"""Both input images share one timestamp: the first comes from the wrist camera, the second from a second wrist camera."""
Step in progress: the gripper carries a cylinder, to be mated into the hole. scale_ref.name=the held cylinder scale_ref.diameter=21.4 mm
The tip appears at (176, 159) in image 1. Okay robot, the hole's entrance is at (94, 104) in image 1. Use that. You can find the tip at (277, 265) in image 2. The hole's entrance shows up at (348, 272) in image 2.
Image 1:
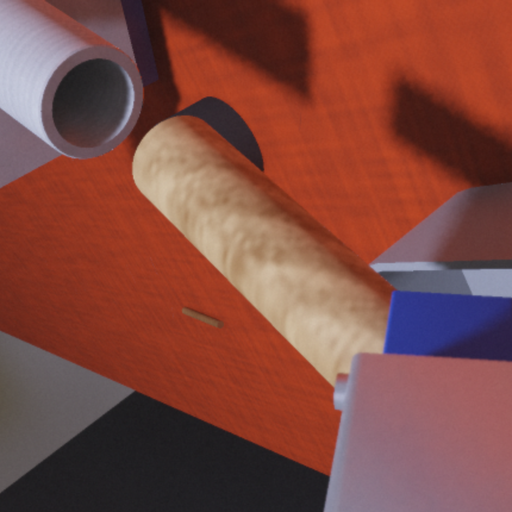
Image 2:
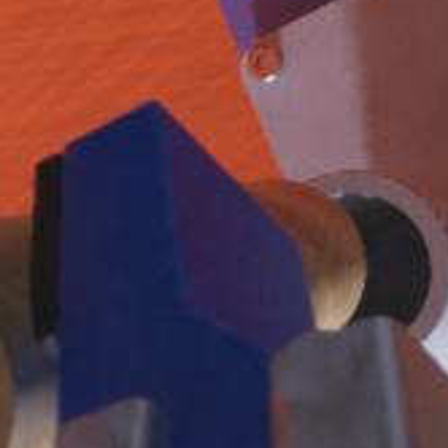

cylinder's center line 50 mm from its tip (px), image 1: (313, 289)
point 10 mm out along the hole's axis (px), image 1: (121, 123)
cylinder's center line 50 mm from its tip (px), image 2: (145, 307)
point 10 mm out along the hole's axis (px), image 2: (329, 268)
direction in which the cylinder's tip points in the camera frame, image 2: [0.47, -0.06, 0.88]
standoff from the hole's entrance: 30.5 mm
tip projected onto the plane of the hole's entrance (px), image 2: (342, 277)
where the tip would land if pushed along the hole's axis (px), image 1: (92, 101)
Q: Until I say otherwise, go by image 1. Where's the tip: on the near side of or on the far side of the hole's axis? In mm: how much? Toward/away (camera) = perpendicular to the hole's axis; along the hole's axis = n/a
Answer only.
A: near side, 1.1 mm
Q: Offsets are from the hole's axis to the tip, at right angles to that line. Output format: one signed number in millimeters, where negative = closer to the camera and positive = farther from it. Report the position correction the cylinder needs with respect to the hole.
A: 1.1
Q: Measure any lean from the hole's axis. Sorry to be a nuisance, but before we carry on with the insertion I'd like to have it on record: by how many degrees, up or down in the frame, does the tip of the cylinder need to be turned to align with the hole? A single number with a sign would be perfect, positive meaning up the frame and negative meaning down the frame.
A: -6.2°
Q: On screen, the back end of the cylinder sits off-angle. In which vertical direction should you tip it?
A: Up
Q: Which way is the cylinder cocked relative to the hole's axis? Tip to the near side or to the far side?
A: far side
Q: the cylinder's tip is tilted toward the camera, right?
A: no
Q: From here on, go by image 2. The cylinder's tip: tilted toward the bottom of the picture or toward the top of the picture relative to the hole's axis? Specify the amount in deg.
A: up, 7.8°
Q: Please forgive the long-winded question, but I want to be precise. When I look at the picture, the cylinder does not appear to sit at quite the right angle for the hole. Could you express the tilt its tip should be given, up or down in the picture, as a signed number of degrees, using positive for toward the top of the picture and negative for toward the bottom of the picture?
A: -7.8°
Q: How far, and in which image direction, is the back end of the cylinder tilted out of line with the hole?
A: 2.1° to the right
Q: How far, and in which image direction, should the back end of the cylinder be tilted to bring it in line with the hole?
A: 2.1° to the left
